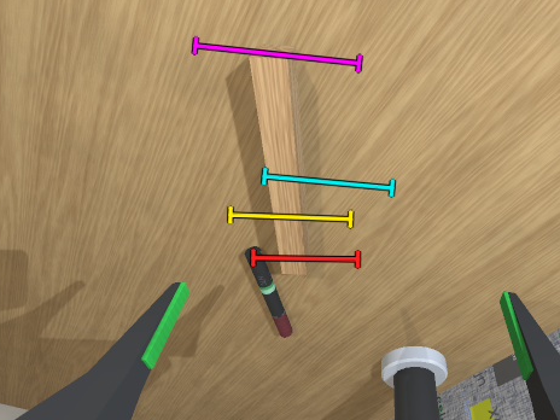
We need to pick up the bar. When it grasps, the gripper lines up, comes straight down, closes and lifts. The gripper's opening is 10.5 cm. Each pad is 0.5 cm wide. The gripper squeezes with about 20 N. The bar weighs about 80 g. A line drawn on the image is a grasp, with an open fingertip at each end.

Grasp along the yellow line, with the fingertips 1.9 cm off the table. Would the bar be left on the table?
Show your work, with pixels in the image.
Open fingertips: (230, 214) and (350, 219)
Way in: clear.
The fingers overlap it by 1.0 cm from their tips.
Width at the pads: 2.3 cm
Once gripped, the pads press on it head-on.
Weight: about 80 g
Center of mass: (287, 180), 3.5 cm horizontally from the middle of where it's gripped
The pads can hold that.
Answer: No
